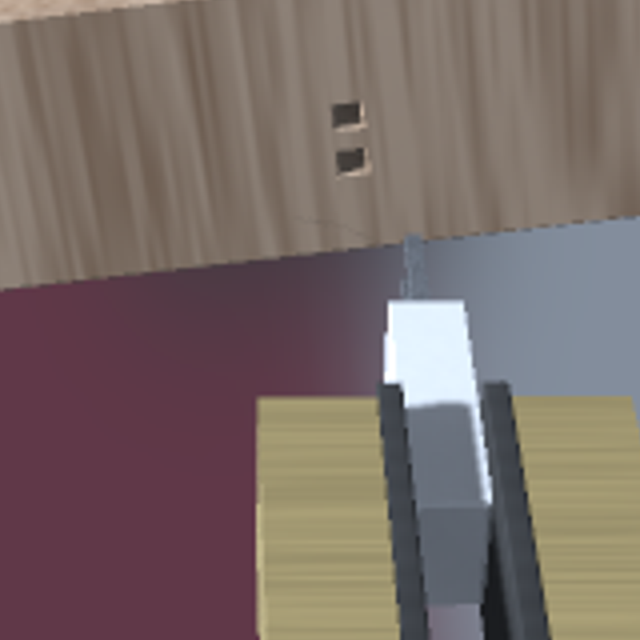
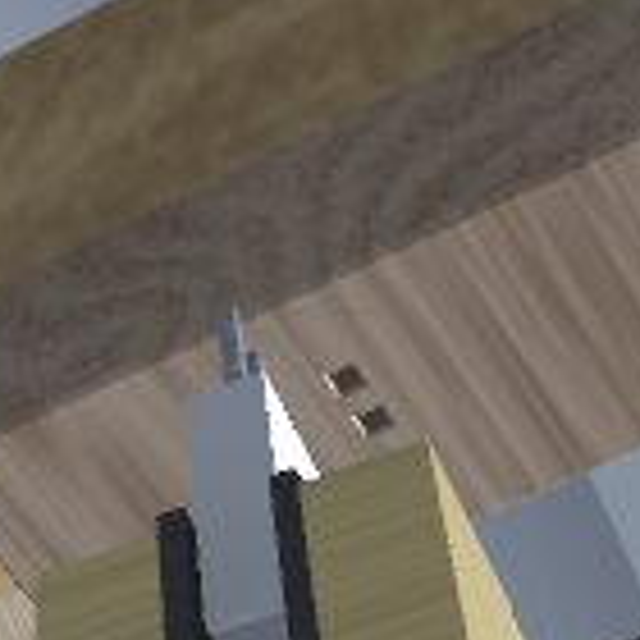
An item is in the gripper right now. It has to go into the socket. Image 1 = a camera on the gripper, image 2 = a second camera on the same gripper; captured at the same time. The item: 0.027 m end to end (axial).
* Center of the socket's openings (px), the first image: (350, 139)
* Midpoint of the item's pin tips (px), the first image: (411, 262)
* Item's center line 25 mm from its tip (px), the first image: (444, 534)
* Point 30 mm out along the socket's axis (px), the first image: (397, 460)
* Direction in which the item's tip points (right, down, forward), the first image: [0.00, -0.60, 0.80]
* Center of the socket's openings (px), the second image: (360, 401)
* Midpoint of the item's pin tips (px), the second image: (239, 335)
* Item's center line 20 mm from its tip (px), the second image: (268, 576)
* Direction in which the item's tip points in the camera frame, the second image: [0.00, -0.60, 0.80]
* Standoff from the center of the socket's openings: 1.6 mm
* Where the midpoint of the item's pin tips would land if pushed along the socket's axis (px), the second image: (238, 318)
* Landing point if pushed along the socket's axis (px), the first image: (409, 247)

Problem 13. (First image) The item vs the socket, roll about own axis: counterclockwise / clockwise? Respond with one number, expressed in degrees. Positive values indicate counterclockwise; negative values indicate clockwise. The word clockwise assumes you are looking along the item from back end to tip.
-7

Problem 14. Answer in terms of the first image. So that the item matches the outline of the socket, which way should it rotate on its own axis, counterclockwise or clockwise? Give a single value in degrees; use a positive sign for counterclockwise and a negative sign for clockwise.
+7

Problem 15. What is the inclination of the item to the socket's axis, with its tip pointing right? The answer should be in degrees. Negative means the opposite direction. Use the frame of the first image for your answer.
+2

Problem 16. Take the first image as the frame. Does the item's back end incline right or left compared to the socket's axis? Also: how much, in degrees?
Left, 2°

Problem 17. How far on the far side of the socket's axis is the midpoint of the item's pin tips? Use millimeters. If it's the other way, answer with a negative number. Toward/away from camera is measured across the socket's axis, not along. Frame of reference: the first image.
+9.1

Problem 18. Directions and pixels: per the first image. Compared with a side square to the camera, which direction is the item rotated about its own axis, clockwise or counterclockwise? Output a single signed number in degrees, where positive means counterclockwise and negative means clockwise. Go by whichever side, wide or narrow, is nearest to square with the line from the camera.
-8

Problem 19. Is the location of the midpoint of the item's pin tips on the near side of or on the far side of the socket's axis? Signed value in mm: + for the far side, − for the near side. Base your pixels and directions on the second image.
-7.0

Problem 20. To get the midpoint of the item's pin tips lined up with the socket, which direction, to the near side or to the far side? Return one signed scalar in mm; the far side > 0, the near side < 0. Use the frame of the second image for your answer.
+7.0
